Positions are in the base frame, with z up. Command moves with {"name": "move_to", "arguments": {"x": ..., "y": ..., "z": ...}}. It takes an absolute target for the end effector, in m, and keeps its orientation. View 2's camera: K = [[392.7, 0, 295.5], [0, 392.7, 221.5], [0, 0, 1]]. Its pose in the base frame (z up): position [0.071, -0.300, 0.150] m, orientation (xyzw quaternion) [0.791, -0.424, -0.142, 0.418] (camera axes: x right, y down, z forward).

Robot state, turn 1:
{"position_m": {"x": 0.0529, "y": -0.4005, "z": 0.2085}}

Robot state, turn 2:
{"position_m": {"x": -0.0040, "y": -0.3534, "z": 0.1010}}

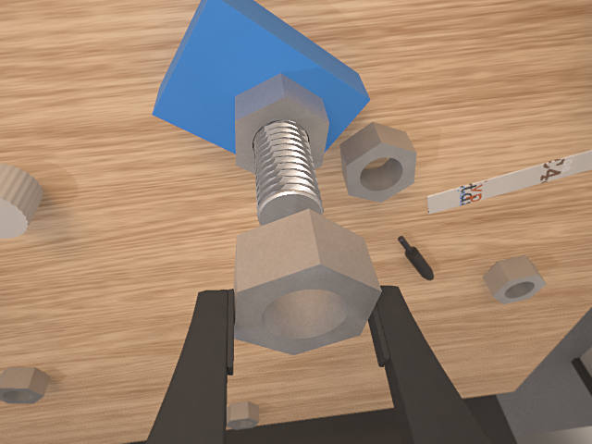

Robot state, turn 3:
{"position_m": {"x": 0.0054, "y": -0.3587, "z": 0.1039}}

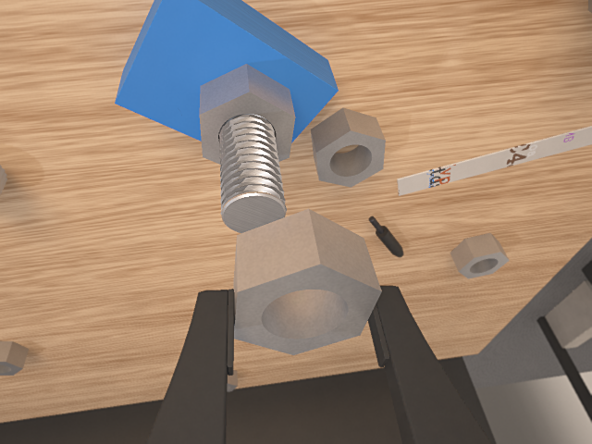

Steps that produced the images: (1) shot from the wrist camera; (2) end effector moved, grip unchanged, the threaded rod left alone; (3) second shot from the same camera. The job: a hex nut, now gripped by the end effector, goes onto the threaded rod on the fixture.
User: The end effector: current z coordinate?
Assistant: 0.1039
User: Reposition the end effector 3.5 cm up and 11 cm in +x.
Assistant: {"name": "move_to", "arguments": {"x": 0.1154, "y": -0.3587, "z": 0.1389}}
